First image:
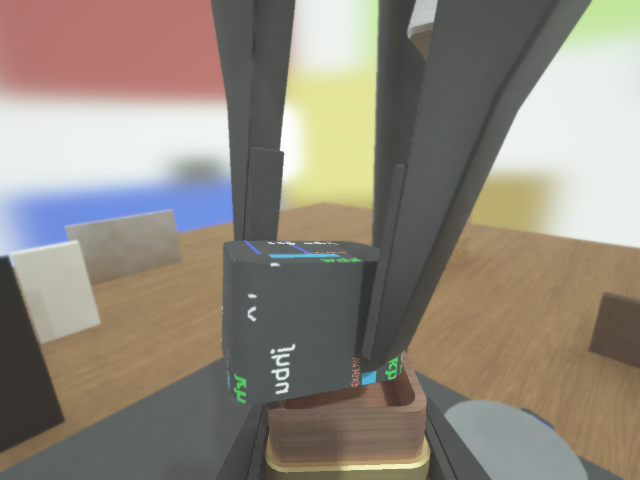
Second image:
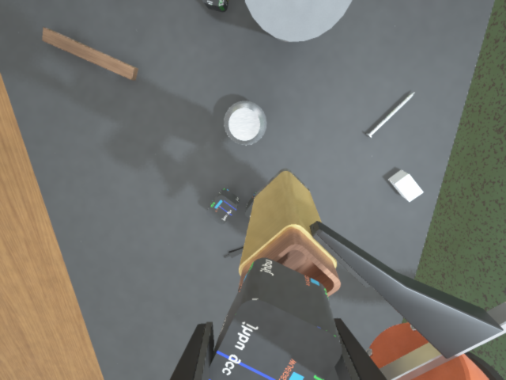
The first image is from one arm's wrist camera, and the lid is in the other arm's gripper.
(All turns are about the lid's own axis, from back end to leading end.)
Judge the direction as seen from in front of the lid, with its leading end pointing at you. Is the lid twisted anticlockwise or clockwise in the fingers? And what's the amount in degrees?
anticlockwise, 26 deg
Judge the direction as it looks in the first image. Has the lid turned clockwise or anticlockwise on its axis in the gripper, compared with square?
clockwise
